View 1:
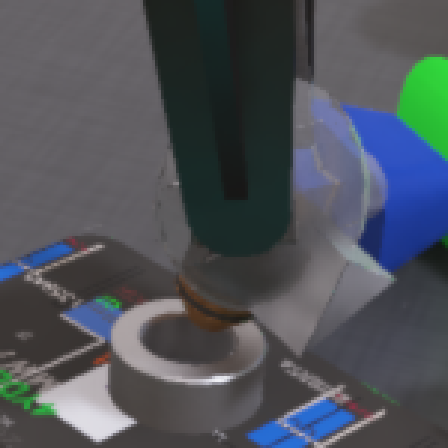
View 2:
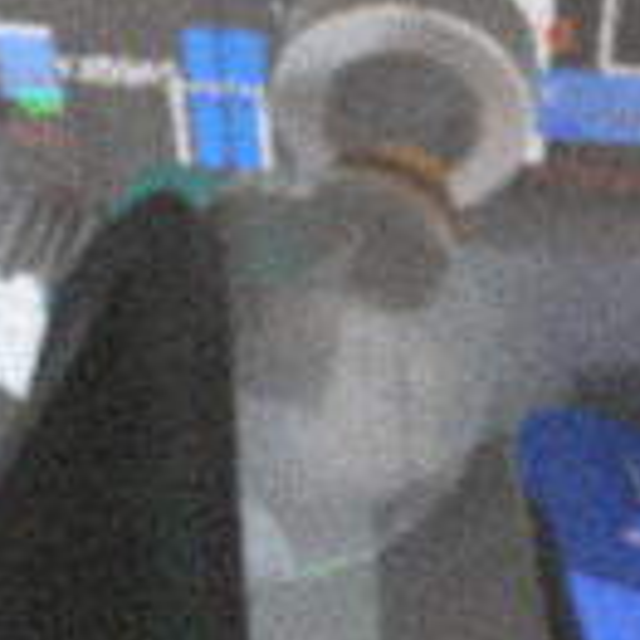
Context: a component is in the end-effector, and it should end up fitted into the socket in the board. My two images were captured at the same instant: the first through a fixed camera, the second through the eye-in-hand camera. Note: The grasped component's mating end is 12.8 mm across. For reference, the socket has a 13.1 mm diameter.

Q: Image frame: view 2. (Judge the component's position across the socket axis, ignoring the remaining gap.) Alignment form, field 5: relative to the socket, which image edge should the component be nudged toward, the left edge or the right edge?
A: Left edge
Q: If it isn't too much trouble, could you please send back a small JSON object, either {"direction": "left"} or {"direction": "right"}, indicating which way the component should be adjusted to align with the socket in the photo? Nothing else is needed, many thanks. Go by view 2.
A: {"direction": "left"}
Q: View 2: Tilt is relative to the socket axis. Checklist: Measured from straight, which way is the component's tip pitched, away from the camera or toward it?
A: The tip is pitched 7.0° toward the camera.
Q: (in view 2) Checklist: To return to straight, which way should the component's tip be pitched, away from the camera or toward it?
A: The tip should be pitched 7.0° away from the camera.
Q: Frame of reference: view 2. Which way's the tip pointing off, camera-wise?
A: Toward the camera.
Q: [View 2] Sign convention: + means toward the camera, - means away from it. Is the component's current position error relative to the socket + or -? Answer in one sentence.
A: The error is -.
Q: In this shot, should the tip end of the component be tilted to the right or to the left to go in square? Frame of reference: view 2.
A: It should be tilted to the left.
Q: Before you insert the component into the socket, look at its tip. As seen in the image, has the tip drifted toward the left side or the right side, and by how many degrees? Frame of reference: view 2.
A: The right side, 15.5 degrees
